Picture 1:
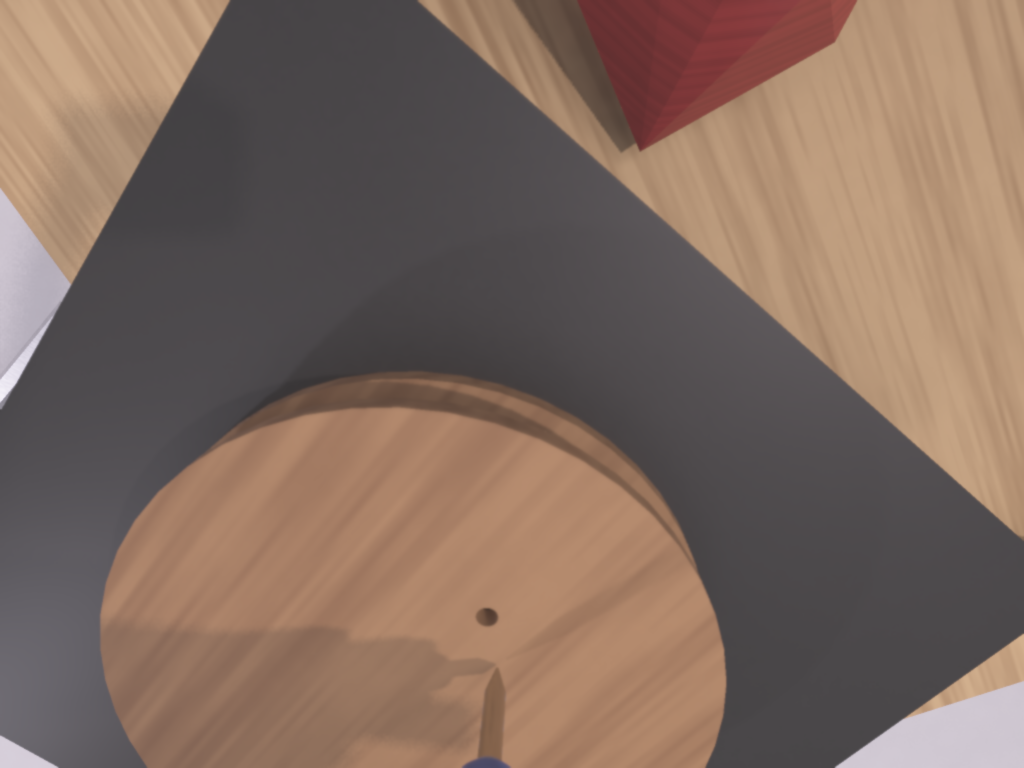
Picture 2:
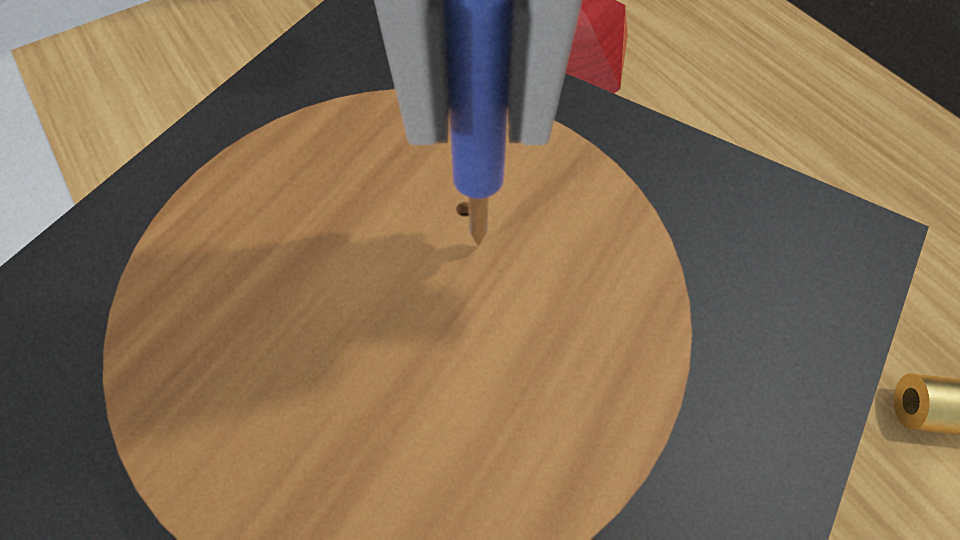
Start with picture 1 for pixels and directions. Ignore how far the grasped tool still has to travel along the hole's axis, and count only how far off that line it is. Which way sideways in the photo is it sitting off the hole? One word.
right

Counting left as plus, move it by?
3.2 mm

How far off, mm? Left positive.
-3.2 mm

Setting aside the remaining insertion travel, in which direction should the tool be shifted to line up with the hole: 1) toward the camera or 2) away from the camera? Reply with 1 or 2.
1
